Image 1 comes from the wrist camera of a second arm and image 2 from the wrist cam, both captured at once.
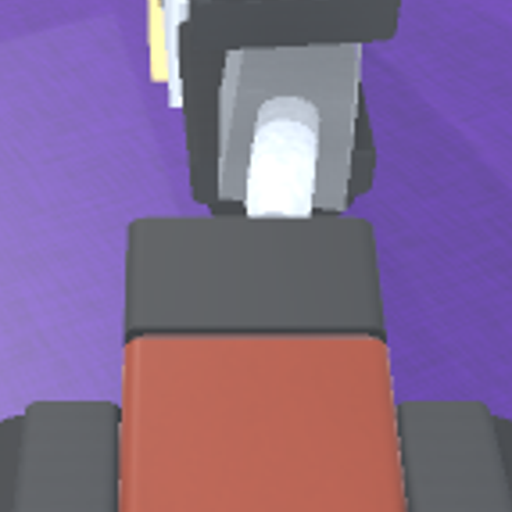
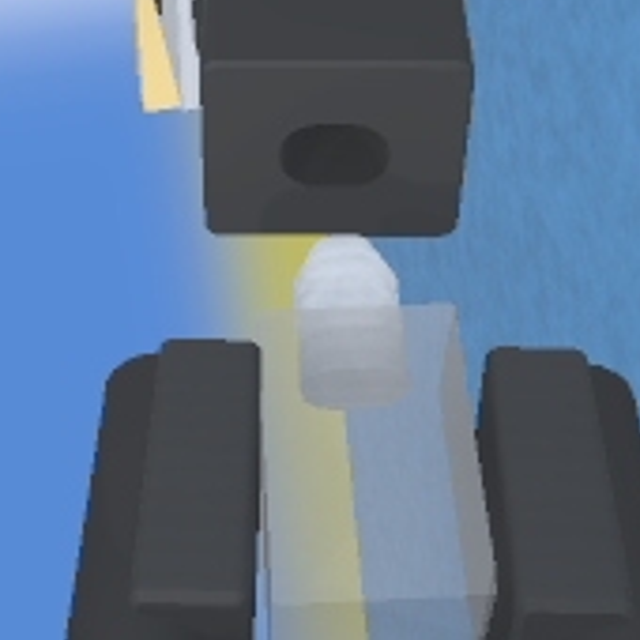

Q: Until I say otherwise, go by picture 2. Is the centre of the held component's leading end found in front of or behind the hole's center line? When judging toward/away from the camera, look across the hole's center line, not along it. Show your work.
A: Picture 2: tip at [341, 247], hole at [334, 156]
Picture 1: tip at [275, 228], hole at [246, 296]
Let g be the gap along the axis, d the offset away from picture 2's camera, and s the offset to the right in picture 2
s ≈ 0.2 mm
In picture 2 it looks 6.8 mm out along the axis: 0.67 g + 0.74 d = 6.8
In picture 1 it looks 2.6 mm across the axis (right is positive): 0.99 d - 0.12 s = 2.6
Solving: g = 7.2 mm, d = 2.7 mm
Answer: behind

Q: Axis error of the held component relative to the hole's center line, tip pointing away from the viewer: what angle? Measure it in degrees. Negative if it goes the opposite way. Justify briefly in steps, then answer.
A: Tip at [341, 247]
20 mm back along its center line: [365, 494]
If it were straight, that would be at [351, 471]
The difference has a component of 26.4 px away from the viewer
At about 9.17 px/mm, that's 26.4 / 9.17 = 2.9 mm
Its tail end leans asin(2.9 / 20) = 8° that way, so its tip points toward the viewer
Answer: -8

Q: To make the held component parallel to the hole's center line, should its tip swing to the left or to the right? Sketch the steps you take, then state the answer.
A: Tip at [341, 247]
20 mm back along its center line: [365, 494]
If it were straight, that would be at [351, 471]
The difference has a component of 13.4 px to the right
At about 15.38 px/mm, that's 13.4 / 15.38 = 0.9 mm
Its tail end leans asin(0.9 / 20) = 3° that way, so its tip points to the left
Answer: right
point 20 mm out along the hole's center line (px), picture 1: [238, 113]
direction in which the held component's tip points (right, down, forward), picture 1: [-0.14, 0.70, -0.70]
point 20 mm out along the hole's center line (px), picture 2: [343, 357]
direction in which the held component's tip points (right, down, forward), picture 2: [-0.06, -0.75, 0.66]
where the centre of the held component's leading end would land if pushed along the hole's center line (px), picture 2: [338, 181]
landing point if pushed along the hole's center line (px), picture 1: [279, 299]

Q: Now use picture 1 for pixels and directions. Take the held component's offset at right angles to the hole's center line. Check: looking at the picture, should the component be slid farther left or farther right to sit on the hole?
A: Farther left

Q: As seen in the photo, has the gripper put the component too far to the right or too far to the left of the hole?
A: It has put it too far to the right.
